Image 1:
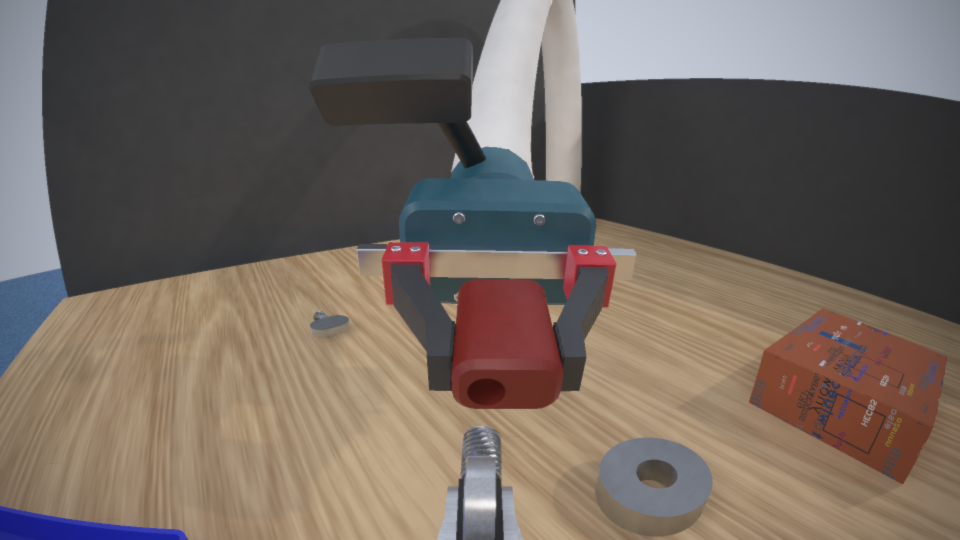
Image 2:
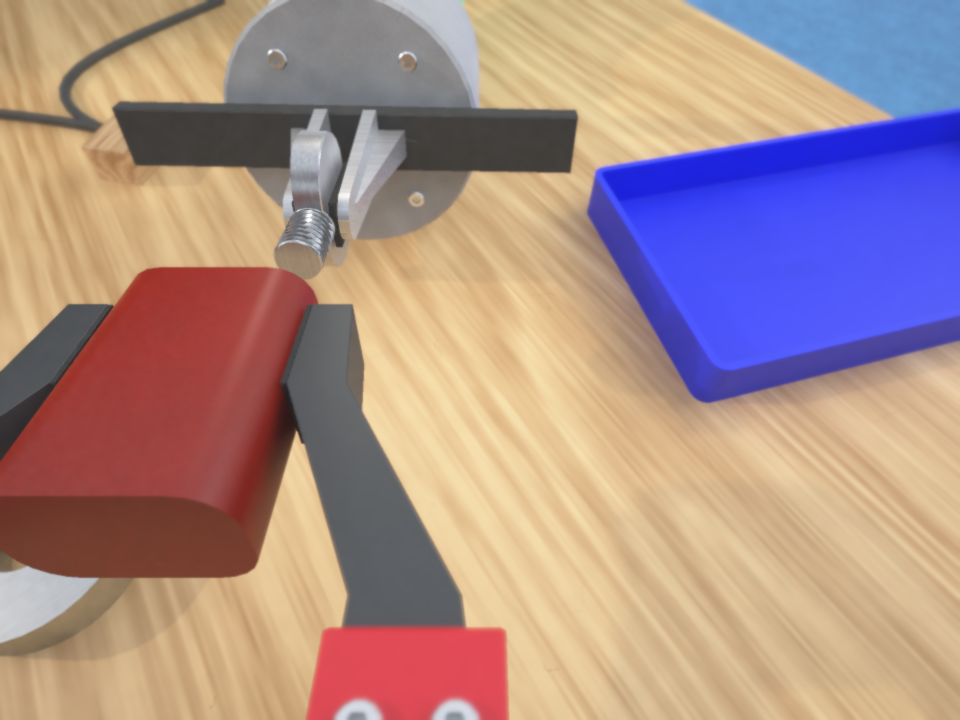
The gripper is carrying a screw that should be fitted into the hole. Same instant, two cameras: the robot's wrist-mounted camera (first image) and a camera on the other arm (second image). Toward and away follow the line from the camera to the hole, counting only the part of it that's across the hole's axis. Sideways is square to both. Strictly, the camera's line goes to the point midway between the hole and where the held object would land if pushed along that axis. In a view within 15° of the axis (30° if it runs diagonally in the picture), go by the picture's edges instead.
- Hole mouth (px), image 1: (486, 392)
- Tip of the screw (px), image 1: (482, 437)
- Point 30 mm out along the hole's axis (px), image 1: (487, 479)
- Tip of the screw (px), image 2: (297, 261)
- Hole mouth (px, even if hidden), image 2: (269, 309)
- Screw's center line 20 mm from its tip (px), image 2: (319, 210)
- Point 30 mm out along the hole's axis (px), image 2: (305, 223)
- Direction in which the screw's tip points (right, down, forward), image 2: [-0.02, 0.70, -0.71]
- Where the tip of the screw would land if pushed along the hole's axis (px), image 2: (277, 312)
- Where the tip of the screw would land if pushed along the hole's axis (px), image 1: (481, 393)
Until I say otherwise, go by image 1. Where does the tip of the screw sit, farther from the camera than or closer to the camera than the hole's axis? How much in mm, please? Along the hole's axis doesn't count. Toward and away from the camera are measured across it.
1 mm farther
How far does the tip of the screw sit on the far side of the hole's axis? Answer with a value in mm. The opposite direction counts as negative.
1
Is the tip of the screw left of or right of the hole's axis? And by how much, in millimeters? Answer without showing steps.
1 mm left
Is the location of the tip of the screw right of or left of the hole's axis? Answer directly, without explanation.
Left
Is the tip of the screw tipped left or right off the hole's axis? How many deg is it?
1° right
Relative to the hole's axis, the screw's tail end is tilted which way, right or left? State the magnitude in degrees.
1° left
